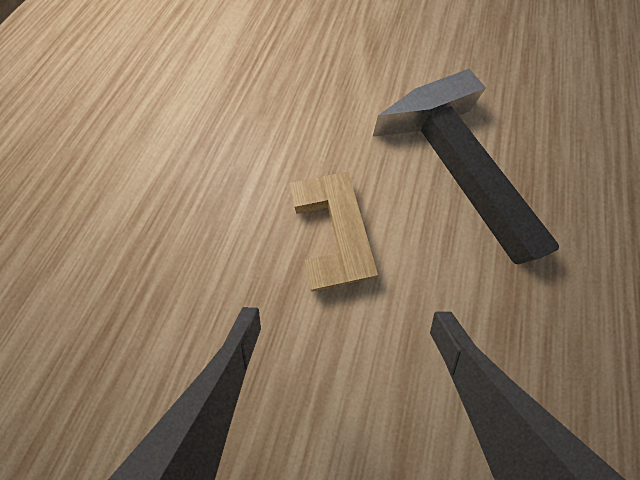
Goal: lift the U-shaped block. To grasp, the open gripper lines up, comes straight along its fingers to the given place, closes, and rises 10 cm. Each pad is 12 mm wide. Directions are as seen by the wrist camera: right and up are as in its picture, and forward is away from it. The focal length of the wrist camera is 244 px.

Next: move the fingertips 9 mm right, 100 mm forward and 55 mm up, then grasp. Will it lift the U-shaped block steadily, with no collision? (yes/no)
yes
